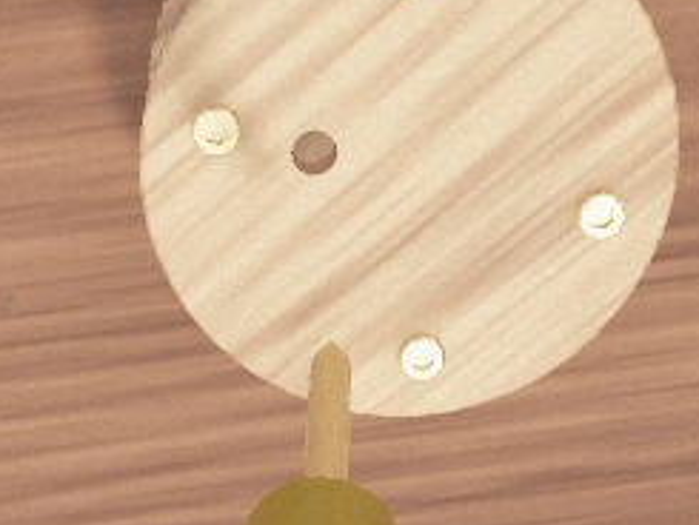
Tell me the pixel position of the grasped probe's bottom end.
(332, 343)
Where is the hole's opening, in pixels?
(314, 153)
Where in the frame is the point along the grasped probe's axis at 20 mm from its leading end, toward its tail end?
(327, 430)
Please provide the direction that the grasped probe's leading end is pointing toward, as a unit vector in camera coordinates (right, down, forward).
[0.03, -0.47, 0.88]
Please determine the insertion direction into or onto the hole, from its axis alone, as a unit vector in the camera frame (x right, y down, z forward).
[-0.05, -0.48, 0.87]
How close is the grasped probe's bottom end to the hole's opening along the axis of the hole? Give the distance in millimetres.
26.7 mm
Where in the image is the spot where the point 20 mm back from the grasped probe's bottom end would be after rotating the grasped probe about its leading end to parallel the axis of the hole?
(345, 433)
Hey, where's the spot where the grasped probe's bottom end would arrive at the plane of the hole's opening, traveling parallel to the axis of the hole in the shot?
(317, 249)
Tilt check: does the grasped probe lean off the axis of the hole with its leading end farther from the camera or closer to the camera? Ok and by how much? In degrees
1.5° farther
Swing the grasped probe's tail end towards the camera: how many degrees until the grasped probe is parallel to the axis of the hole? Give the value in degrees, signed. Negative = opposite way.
-1.5
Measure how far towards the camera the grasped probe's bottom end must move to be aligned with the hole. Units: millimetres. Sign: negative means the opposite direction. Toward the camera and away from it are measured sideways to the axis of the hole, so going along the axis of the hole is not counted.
10.5
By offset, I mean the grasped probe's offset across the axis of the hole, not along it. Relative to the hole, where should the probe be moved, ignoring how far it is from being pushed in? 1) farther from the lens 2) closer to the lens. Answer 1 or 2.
2
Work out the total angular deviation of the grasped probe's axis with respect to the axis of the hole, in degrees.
4.6
